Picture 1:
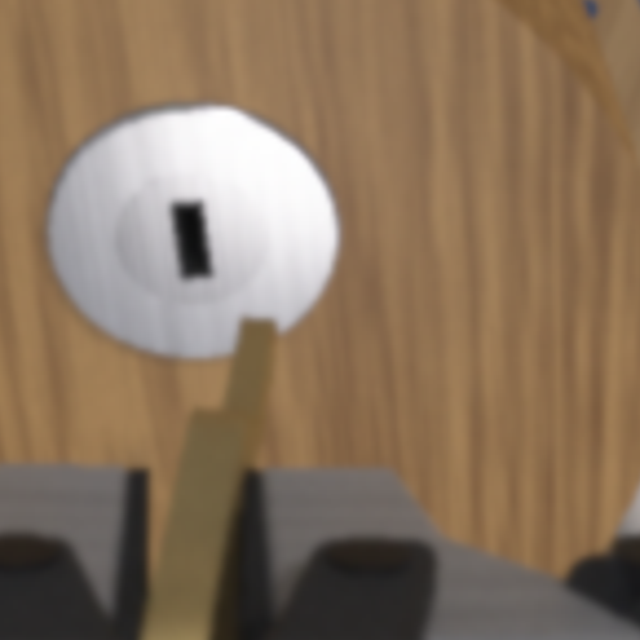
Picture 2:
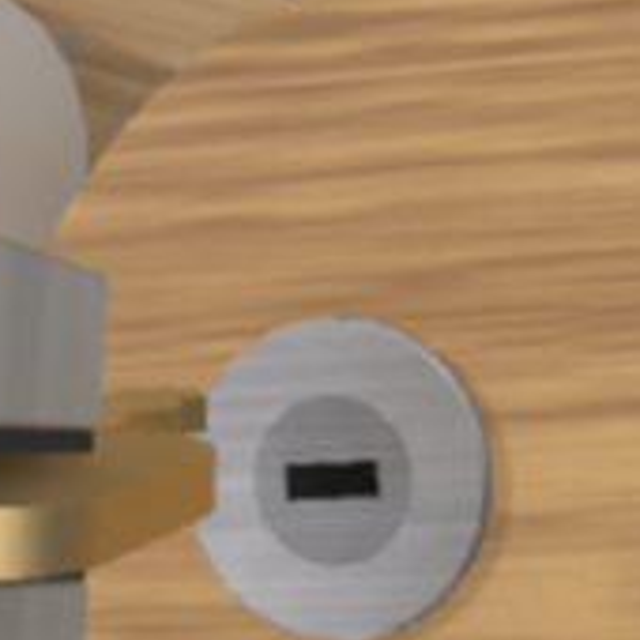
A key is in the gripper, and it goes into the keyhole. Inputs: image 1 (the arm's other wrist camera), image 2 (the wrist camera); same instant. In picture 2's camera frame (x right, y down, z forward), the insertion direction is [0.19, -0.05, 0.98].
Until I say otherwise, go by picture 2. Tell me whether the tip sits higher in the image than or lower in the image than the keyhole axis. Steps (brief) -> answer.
Tip at (184, 405), keyhole at (331, 480)
Gap along the axis ≈ 20.0 mm
Pushed straight in, it lands at (290, 399)
Its miss has a component of 84.6 px toward the top of the picture
Scale that way ≈ 12.7 px/mm
Offset = 84.6 / 12.7 = 6.7 mm
Final answer: Higher

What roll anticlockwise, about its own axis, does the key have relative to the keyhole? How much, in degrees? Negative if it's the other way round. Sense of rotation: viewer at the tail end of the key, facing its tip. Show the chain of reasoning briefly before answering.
Across its tip, its midline runs from (183, 423) to (184, 387)
Matched to the keyhole, that would run from (186, 423) to (182, 387)
So it's rolled about 7° clockwise
Final answer: -7

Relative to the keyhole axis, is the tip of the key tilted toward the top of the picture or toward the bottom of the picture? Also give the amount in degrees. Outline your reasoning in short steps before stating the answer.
Tip at (184, 405)
20 mm back along its center line: (60, 446)
If it were straight, that would be at (49, 412)
The difference has a component of 34.6 px toward the bottom of the picture
At about 16.14 px/mm, that's 34.6 / 16.14 = 2.1 mm
Its tail end leans asin(2.1 / 20) = 6° that way, so its tip points toward the top of the picture
Final answer: Up, 6°

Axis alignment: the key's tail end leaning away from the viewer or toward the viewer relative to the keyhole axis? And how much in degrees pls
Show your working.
If it were straight, the key would be seen about 25° from end-on
It's seen about 24° from end-on
Its tail end leans 25 - 24 = 1° toward the viewer, so its tip points away from the viewer
Final answer: Toward, 1°

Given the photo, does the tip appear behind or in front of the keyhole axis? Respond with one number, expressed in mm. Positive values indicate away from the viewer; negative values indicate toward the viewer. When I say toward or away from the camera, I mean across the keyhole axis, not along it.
2.8

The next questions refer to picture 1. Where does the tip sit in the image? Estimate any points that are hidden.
(260, 333)

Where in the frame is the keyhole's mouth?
(191, 239)

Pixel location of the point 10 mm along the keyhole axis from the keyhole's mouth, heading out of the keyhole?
(187, 303)

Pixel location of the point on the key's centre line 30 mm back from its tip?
(209, 606)

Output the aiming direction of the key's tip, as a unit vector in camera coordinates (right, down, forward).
[0.10, -0.53, 0.85]

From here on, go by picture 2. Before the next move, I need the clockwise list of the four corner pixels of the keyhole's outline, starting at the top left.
(283, 463), (378, 458), (380, 498), (286, 502)

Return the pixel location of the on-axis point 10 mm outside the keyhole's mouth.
(283, 488)

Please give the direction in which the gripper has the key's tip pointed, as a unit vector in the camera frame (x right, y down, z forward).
[0.15, -0.15, 0.98]

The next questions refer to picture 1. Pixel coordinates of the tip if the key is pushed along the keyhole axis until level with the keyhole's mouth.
(262, 203)

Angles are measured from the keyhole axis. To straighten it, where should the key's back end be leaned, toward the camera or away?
It should be leaned toward the camera.

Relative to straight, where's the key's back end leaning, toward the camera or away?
It's leaning away from the camera.

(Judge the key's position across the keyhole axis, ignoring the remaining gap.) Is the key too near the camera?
Yes
